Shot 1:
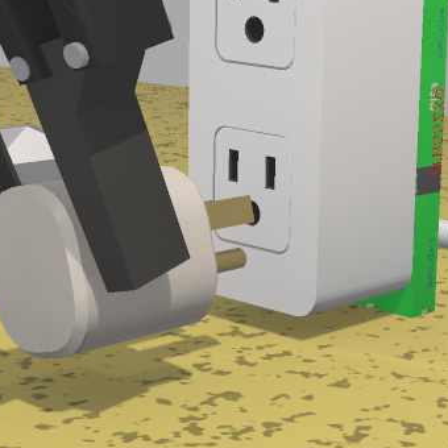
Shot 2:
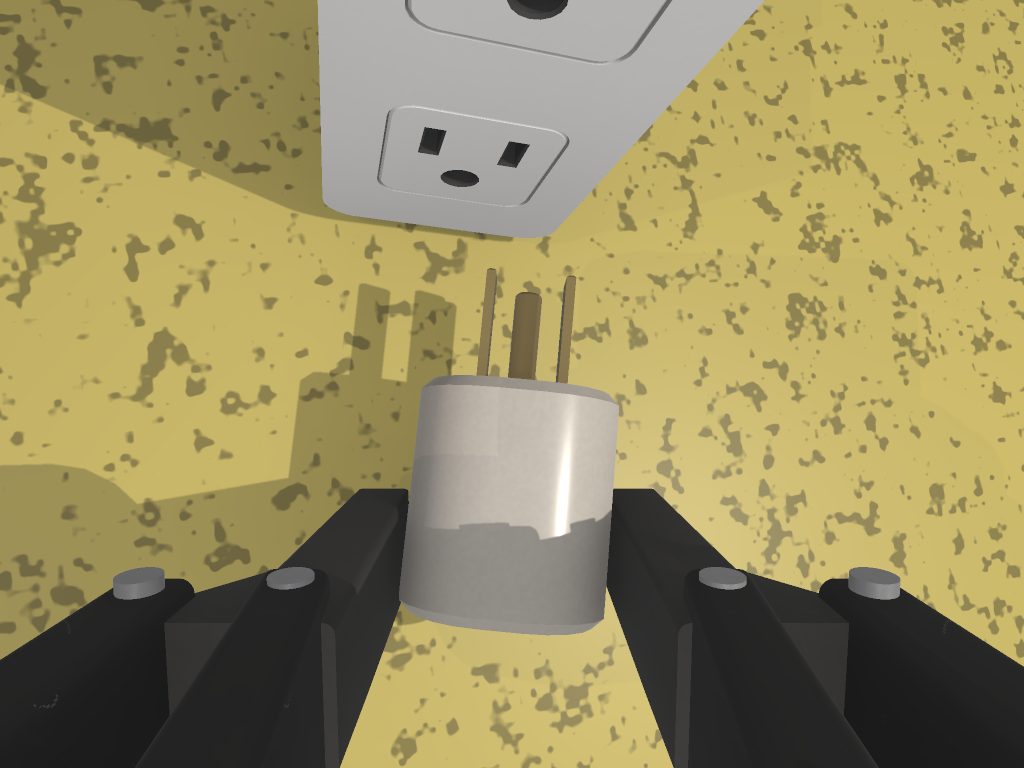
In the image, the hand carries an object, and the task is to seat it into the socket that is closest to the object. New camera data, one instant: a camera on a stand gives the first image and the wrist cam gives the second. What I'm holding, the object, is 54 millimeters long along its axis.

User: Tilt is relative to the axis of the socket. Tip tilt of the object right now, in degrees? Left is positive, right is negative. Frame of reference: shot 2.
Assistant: -3°
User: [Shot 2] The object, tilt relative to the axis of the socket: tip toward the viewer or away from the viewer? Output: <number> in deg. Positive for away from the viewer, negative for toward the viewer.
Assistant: -1
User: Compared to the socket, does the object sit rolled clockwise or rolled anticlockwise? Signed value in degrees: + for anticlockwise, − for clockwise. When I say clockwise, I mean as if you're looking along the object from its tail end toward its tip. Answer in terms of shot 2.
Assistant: +14
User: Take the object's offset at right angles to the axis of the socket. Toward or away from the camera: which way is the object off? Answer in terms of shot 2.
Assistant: Away from the camera
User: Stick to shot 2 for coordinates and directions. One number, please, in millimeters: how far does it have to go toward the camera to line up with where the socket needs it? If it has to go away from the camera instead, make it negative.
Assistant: +9.0 mm
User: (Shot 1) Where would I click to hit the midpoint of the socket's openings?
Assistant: [251, 189]
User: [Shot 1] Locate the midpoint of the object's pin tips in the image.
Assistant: [237, 232]
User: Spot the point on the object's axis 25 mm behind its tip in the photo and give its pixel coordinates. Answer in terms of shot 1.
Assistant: [147, 250]
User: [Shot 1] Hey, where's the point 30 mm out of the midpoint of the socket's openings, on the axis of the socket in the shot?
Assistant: [154, 204]
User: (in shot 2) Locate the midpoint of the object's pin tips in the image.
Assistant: [530, 285]
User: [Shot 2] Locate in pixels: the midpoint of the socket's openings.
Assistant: [466, 163]
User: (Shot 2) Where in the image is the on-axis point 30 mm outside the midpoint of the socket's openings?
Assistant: [456, 346]
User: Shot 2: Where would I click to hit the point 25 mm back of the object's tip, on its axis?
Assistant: [516, 431]
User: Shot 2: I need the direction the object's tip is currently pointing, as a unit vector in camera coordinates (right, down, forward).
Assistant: [0.09, -0.99, 0.13]
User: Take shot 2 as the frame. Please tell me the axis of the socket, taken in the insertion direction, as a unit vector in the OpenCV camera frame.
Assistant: [0.04, -0.99, 0.14]
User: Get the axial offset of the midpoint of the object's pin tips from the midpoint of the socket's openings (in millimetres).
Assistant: 17.0 mm
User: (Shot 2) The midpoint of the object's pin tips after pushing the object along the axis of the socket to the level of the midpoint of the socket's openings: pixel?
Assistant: [533, 190]
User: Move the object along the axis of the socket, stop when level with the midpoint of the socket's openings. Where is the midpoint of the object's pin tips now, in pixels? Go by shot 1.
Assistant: [289, 222]
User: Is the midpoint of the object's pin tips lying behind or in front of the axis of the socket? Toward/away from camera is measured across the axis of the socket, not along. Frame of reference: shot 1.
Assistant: In front
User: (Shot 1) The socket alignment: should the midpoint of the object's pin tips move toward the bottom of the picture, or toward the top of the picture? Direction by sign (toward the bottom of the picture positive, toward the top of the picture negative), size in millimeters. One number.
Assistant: -9.6
